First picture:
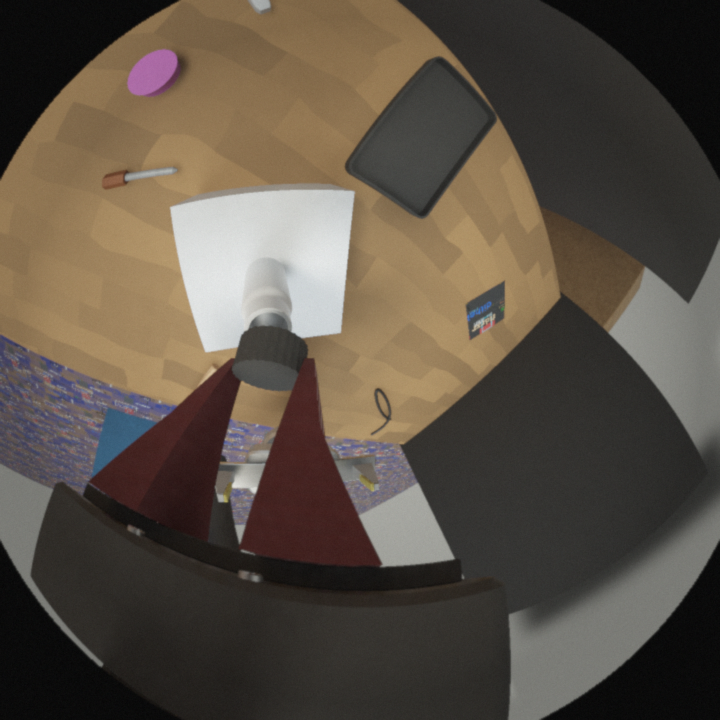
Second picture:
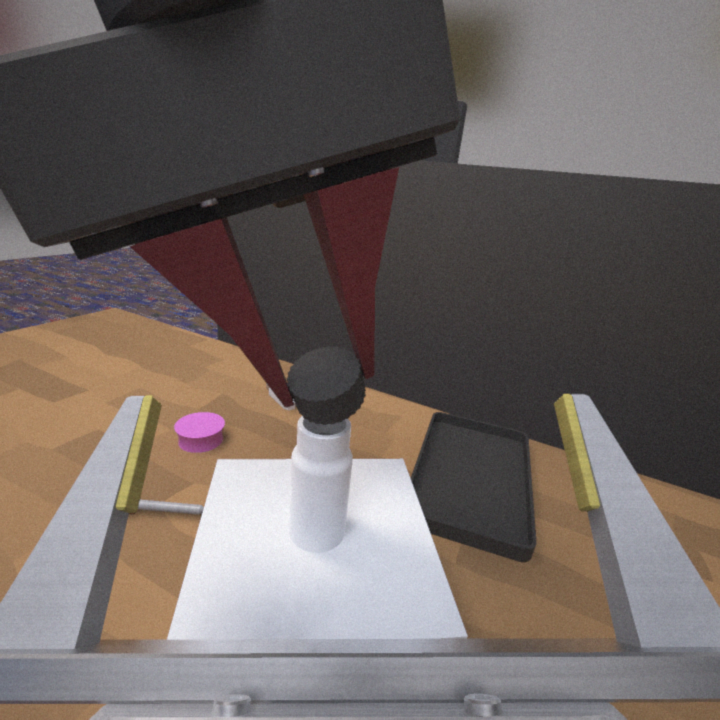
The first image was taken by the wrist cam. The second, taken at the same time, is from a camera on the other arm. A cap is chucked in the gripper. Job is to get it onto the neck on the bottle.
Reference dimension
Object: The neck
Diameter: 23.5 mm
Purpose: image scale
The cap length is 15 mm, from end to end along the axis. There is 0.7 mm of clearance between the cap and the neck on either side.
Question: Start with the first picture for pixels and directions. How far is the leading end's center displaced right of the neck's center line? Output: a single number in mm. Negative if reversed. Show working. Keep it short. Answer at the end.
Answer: Leading end at (273, 346), neck at (268, 329)
Gap along the axis ≈ 13.2 mm
Pushed straight on, it lands at (272, 328)
Its miss has a component of 3.8 px right
Scale that way ≈ 2.08 px/mm
Offset = 3.8 / 2.08 = 1.8 mm
Answer: +1.8
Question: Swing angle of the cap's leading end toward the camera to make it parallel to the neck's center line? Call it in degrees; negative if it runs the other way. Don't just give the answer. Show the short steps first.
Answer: If it were straight, the cap would be seen about 40° from end-on
It's seen about 61° from end-on
Its rear end leans 61 - 40 = 21° away from the camera, so its leading end points toward the camera
Answer: -21
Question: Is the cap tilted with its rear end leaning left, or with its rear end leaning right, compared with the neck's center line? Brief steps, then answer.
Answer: Leading end at (273, 346)
10 mm back along its center line: (269, 366)
If it were straight, that would be at (275, 361)
The difference has a component of 6.6 px left
At about 2.41 px/mm, that's 6.6 / 2.41 = 2.7 mm
Its rear end leans asin(2.7 / 10) = 16° that way, so its leading end points right
Answer: Left
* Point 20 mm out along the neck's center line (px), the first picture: (270, 358)
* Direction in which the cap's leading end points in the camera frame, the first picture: [0.01, -0.88, 0.47]
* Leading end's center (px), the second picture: (330, 396)
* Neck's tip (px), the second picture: (324, 423)
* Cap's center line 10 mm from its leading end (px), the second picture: (325, 380)
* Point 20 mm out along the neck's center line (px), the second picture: (327, 382)
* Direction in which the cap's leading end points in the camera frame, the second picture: [0.15, 0.71, 0.69]
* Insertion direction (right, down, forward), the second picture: [-0.09, 0.91, 0.39]
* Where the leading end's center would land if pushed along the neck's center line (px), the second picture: (328, 422)
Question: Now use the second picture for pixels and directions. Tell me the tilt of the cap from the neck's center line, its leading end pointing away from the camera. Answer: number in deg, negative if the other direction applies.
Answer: +21
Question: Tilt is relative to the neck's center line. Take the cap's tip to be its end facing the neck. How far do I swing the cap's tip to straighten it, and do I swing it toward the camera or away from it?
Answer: 21°, toward the camera
